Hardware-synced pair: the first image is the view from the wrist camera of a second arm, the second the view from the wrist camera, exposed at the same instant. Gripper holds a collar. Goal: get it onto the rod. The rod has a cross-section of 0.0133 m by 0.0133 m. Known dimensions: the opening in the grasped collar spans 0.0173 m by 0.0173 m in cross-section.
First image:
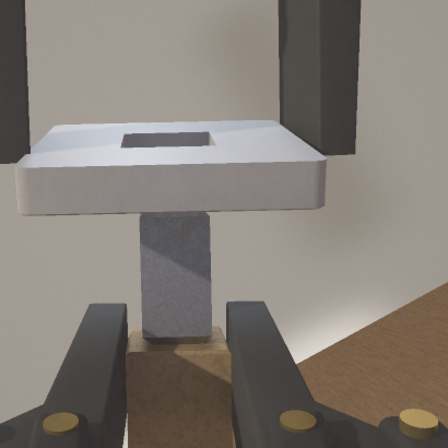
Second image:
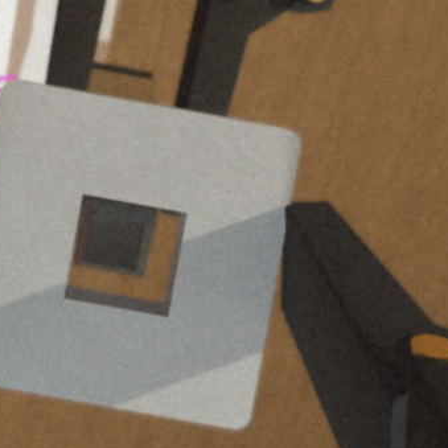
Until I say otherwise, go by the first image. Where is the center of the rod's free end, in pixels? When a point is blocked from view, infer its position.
(173, 204)

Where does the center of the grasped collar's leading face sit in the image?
(168, 179)

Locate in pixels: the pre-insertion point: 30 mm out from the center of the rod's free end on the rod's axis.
(169, 51)

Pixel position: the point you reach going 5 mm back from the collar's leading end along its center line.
(167, 154)

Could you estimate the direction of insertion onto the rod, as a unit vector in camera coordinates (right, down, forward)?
[0.03, 1.00, 0.06]

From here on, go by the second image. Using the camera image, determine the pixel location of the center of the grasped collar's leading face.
(123, 244)

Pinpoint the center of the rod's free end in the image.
(115, 242)

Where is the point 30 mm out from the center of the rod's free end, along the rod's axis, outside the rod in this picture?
(116, 329)

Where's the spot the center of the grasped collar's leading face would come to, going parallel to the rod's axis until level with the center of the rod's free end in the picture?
(122, 232)

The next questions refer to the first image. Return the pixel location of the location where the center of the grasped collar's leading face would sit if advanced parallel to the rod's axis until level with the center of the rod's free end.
(168, 205)

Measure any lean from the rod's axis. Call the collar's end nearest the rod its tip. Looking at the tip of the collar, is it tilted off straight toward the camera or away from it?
Away

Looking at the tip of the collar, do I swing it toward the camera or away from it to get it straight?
Toward

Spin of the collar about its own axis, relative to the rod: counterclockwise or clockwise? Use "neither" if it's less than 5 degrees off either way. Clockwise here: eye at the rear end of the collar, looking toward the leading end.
neither

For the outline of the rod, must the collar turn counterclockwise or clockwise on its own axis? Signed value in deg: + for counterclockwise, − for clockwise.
0

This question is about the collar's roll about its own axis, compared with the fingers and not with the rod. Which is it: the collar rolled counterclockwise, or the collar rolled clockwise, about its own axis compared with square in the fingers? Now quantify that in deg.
12 degrees clockwise

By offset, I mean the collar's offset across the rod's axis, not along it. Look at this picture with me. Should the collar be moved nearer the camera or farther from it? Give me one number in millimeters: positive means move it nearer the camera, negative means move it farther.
-2 mm

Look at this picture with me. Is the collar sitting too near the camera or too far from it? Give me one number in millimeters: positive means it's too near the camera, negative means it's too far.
+2 mm

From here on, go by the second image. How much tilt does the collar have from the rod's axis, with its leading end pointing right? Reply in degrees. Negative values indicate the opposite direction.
-2

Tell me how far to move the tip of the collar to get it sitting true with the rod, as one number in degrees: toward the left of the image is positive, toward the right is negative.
-2°

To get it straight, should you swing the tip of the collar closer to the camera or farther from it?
closer

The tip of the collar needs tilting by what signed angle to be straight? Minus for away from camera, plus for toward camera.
+11°
